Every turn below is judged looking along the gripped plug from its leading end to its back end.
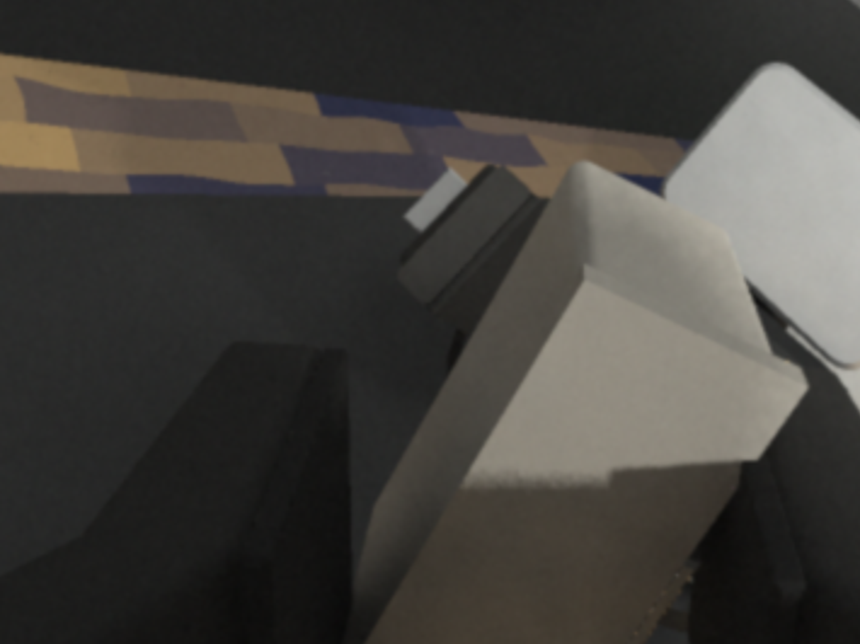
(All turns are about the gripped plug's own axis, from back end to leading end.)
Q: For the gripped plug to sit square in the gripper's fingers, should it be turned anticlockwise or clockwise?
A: Clockwise
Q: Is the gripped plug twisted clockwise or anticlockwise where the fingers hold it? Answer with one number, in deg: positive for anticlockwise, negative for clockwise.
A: 25
